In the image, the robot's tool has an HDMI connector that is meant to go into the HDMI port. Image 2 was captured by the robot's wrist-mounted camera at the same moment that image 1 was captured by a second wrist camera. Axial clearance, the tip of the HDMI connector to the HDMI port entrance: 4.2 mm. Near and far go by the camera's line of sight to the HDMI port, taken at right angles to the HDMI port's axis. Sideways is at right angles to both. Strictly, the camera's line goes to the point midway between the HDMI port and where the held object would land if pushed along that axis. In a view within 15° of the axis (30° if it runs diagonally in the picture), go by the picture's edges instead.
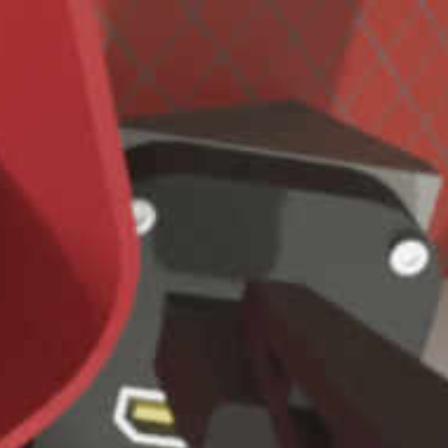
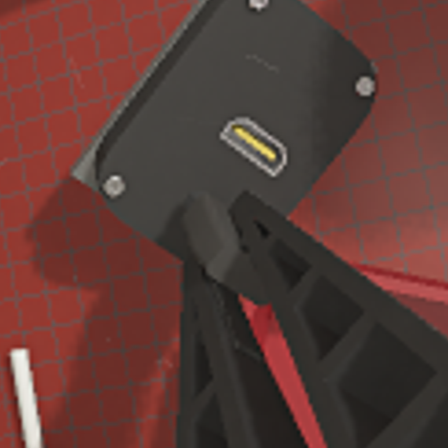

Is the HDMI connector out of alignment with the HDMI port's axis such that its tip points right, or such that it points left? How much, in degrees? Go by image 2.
right, 1.5°
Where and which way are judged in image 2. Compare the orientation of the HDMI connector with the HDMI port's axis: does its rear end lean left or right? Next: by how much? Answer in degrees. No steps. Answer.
left, 1.5°
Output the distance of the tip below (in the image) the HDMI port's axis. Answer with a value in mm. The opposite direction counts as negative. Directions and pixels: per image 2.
12.9
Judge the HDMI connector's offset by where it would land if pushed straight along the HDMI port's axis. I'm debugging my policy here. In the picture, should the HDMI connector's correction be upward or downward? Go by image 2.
Upward
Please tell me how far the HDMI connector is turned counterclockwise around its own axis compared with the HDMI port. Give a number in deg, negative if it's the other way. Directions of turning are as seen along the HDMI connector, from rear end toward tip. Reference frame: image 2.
1.1
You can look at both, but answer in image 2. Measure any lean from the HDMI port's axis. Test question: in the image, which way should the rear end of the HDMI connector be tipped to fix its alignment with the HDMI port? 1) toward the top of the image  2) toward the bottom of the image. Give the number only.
1
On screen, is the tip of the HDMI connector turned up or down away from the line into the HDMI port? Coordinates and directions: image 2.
up
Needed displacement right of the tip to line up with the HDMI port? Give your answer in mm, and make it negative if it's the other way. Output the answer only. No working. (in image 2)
9.4
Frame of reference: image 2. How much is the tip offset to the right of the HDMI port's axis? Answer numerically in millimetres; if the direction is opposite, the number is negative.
-9.4
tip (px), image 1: x=222, y=316
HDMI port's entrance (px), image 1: x=183, y=421
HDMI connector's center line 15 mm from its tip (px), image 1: x=249, y=374
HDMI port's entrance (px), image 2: x=256, y=144
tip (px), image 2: x=215, y=209
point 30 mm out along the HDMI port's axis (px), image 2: x=298, y=193
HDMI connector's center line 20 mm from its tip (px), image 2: x=234, y=251
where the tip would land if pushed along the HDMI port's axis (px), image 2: x=210, y=202
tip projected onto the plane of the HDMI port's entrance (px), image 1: x=215, y=299
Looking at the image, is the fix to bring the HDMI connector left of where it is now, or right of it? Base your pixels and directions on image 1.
The fix is to bring it left.
